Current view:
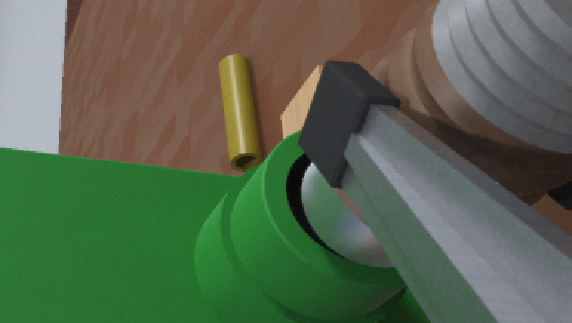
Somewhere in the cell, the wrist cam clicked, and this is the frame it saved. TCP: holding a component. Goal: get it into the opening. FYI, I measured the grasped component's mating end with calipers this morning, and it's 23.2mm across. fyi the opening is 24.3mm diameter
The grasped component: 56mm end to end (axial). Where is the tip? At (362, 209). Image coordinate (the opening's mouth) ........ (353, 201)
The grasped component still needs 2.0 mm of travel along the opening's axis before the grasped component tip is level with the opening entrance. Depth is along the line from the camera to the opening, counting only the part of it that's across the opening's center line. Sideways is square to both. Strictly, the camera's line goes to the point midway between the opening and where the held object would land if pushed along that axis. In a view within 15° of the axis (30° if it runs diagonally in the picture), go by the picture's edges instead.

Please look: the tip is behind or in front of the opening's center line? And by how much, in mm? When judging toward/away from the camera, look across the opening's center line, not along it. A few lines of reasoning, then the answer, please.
Tip at (362, 209), opening at (353, 201)
Gap along the axis ≈ 2.0 mm
Pushed straight in, it lands at (357, 214)
Its miss has a component of 7.9 px toward the viewer
Scale that way ≈ 4.49 px/mm
Offset = 7.9 / 4.49 = 1.8 mm
=> 1.8 mm in front
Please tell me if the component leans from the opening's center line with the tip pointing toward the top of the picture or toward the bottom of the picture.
Up
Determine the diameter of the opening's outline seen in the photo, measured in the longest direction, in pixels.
145
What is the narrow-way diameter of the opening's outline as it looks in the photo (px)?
106
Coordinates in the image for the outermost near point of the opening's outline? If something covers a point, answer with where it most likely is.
(313, 240)
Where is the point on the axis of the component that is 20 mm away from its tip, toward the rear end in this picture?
(435, 146)
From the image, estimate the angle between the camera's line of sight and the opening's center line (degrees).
42
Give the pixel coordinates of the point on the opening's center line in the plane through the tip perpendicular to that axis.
(359, 195)
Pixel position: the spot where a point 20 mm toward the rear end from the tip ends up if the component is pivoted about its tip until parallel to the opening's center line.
(430, 144)
